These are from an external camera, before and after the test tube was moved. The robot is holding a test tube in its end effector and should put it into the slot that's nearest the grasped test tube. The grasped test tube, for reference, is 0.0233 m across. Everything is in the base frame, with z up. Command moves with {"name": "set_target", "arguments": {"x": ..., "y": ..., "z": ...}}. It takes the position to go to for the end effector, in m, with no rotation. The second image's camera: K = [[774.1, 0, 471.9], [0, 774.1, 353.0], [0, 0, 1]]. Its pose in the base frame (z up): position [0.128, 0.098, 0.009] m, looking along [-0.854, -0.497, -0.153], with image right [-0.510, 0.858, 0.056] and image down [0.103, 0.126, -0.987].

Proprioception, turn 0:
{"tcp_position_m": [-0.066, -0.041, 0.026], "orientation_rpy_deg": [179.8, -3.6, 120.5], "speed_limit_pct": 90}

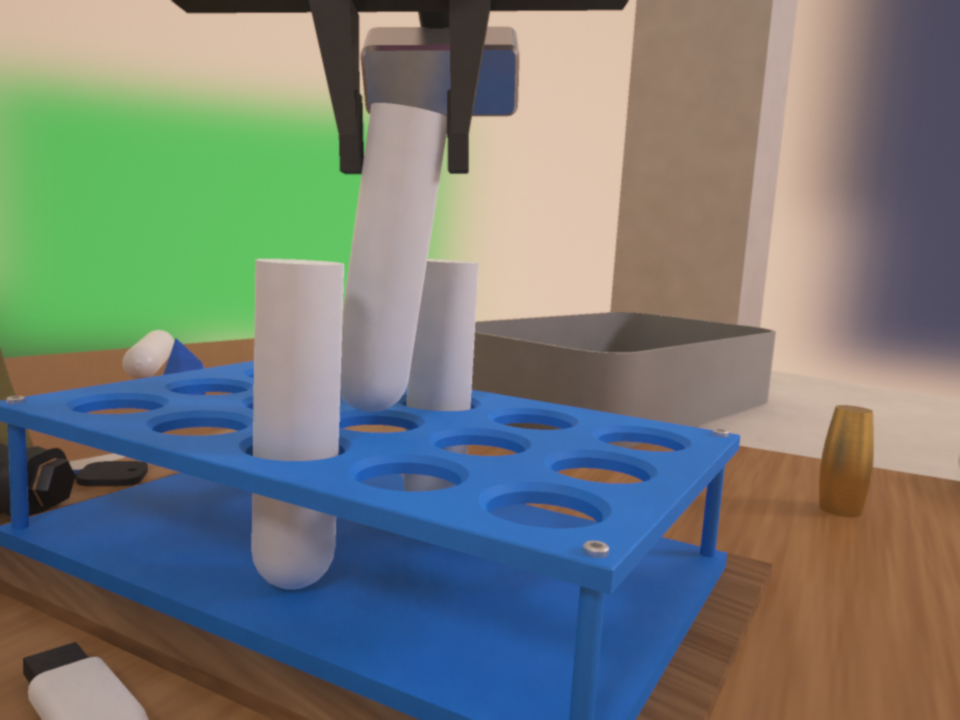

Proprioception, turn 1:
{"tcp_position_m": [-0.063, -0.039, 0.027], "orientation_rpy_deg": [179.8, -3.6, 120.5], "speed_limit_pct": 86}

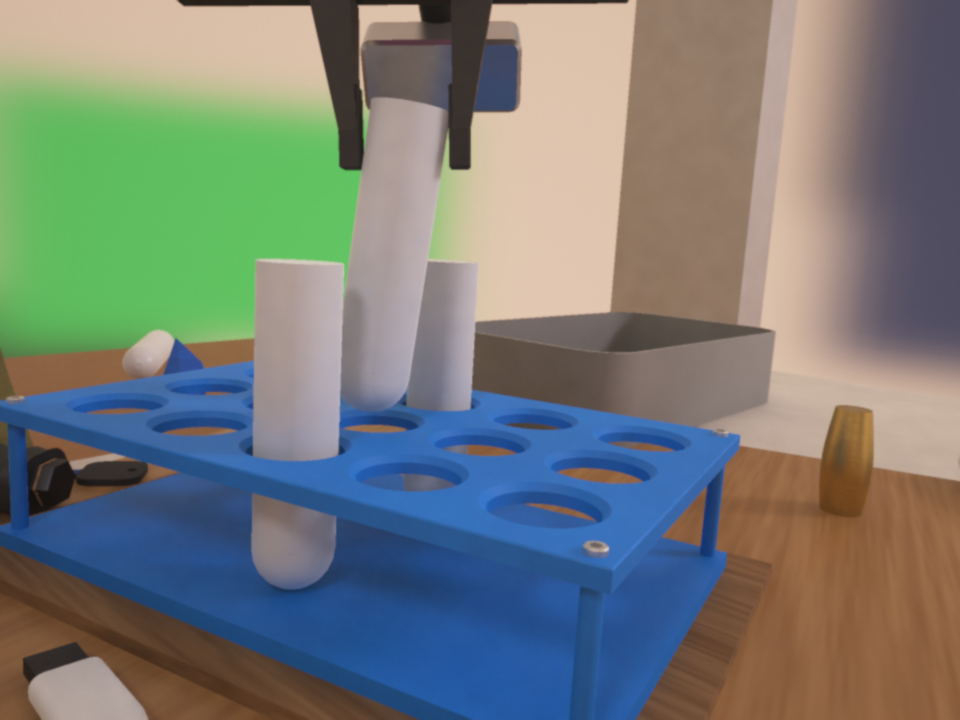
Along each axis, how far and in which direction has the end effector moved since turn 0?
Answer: [0.003, 0.002, 0.001]
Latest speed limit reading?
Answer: 86%
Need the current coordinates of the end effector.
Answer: [-0.063, -0.039, 0.027]
